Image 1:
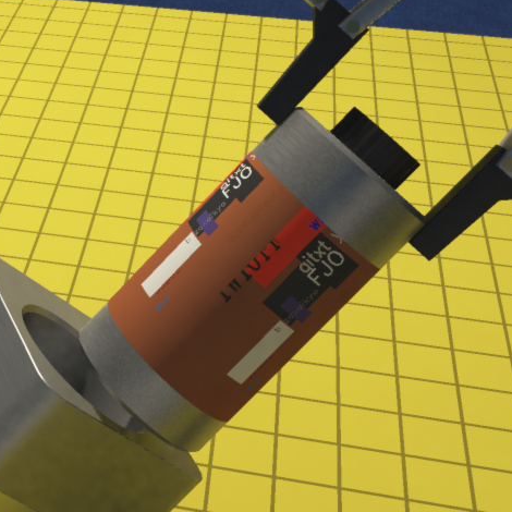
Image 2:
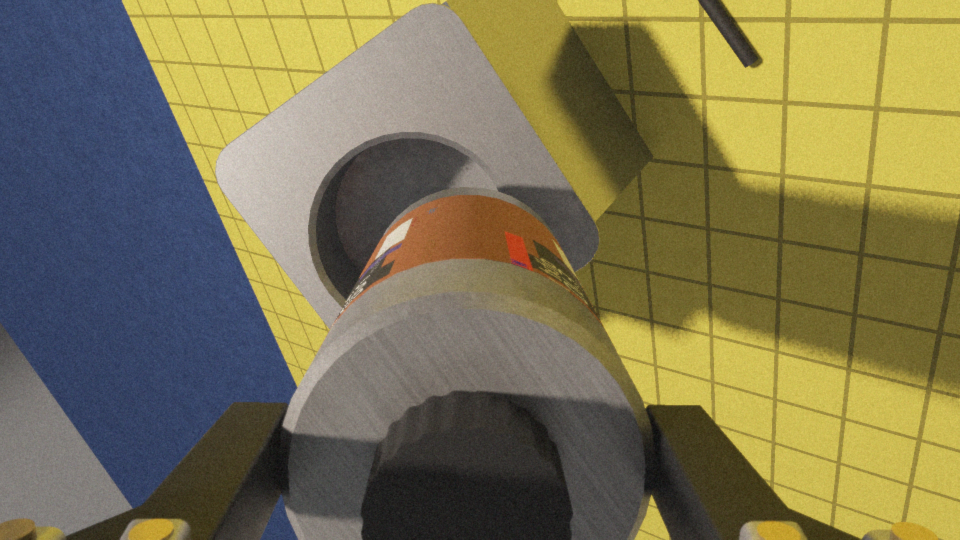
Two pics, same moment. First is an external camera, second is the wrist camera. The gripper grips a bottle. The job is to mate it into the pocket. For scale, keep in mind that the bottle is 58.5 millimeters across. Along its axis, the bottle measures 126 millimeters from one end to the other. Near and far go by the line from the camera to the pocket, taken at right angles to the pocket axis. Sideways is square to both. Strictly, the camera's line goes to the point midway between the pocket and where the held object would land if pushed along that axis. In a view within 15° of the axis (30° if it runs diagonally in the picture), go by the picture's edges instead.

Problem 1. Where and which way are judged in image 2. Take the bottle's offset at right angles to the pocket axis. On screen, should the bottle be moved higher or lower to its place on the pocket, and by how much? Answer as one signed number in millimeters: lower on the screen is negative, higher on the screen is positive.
+12.3 mm
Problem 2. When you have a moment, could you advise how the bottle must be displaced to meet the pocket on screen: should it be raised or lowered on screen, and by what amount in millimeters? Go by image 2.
Raised, 12.3 mm
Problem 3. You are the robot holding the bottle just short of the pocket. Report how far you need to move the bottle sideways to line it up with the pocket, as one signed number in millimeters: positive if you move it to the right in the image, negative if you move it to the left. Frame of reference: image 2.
-17.4 mm
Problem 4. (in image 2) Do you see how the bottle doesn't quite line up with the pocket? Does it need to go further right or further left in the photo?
It needs to go further left.
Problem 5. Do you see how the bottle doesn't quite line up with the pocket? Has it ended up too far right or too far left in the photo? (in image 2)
It's ended up too far right.
